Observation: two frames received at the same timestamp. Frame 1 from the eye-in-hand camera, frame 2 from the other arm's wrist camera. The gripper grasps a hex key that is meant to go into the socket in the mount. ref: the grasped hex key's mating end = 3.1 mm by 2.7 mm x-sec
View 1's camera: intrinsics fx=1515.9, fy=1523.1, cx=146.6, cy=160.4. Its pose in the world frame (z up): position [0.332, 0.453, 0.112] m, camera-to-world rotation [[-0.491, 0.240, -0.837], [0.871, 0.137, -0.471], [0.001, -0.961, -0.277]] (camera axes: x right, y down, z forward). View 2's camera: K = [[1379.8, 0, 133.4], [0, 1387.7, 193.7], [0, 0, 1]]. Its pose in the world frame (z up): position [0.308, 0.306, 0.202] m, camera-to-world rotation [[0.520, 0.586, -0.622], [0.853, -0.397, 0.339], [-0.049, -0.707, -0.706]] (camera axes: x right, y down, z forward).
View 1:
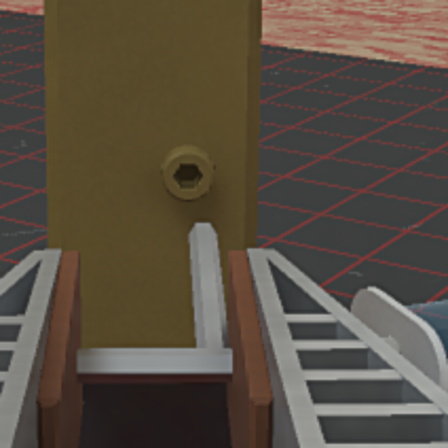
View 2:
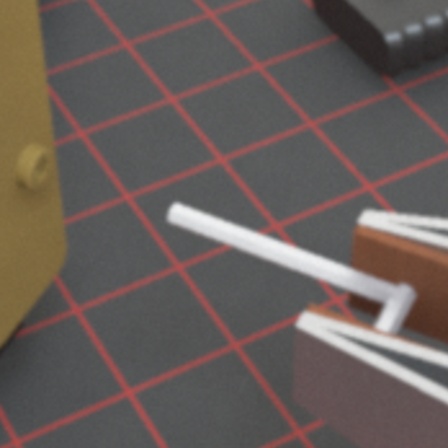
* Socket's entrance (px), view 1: (188, 176)
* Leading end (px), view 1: (202, 233)
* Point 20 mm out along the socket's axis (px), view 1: (192, 226)
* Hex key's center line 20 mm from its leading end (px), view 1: (208, 300)
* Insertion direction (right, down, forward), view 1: [0.00, -0.28, 0.96]
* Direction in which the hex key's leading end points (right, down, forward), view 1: [0.00, -0.29, 0.96]
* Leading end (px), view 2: (171, 213)
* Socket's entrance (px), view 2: (41, 170)
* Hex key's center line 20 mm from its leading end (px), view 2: (296, 260)
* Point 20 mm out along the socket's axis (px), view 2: (156, 212)
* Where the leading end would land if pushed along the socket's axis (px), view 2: (45, 166)
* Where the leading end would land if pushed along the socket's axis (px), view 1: (197, 178)
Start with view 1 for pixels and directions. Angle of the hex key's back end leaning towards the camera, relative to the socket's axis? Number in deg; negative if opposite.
-1
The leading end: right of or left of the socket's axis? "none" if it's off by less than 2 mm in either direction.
none
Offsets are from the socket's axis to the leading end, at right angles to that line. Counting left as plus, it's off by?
-1.1 mm
